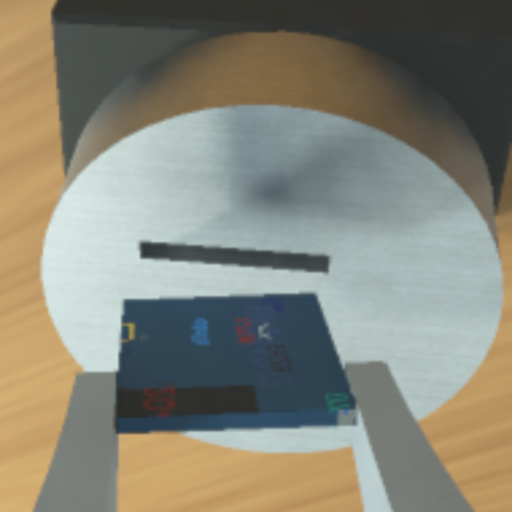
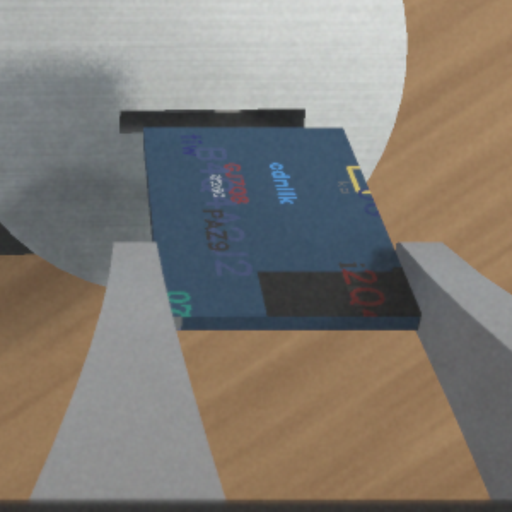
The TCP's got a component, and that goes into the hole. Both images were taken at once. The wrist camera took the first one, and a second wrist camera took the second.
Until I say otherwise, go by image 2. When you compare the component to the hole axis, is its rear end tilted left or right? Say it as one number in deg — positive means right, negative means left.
-8
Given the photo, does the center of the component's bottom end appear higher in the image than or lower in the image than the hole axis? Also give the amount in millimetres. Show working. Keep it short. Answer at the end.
Leading end at (242, 134), hole at (213, 120)
Gap along the axis ≈ 9.0 mm
Pushed straight in, it lands at (220, 119)
Its miss has a component of 1.4 px toward the top of the picture
Scale that way ≈ 7.56 px/mm
Offset = 1.4 / 7.56 = 0.2 mm
Answer: 0.2 mm higher
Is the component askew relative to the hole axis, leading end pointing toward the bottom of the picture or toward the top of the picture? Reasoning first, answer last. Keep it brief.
Leading end at (242, 134)
30 mm back along its center line: (286, 308)
If it were straight, that would be at (346, 206)
The difference has a component of 107.4 px toward the bottom of the picture
At about 10.34 px/mm, that's 107.4 / 10.34 = 10.4 mm
Its rear end leans asin(10.4 / 30) = 20° that way, so its leading end points toward the top of the picture
Answer: up
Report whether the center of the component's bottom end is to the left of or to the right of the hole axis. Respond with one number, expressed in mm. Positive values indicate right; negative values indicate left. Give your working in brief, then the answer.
Leading end at (242, 134), hole at (213, 120)
Gap along the axis ≈ 9.0 mm
Pushed straight in, it lands at (220, 119)
Its miss has a component of 6.8 px right
Scale that way ≈ 7.45 px/mm
Offset = 6.8 / 7.45 = 0.9 mm
Answer: 0.9
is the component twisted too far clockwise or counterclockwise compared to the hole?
counterclockwise
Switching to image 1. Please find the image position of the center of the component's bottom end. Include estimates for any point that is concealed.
(219, 303)
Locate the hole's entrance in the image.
(233, 257)
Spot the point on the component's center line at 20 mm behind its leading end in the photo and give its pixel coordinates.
(228, 370)
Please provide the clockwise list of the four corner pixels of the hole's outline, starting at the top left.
(139, 240), (330, 255), (328, 273), (139, 258)
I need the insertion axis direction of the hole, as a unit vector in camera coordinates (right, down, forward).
[0.15, -0.63, 0.76]
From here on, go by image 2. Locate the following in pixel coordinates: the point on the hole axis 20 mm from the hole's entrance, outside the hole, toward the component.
(265, 158)
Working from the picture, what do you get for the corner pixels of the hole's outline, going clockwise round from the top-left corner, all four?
(120, 110), (305, 108), (304, 130), (119, 133)
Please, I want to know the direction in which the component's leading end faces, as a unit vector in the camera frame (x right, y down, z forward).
[0.00, -0.52, 0.86]
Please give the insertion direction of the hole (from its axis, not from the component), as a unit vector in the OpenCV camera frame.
[-0.16, -0.18, 0.97]
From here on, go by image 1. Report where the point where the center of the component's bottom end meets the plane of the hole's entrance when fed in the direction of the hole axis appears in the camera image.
(226, 257)
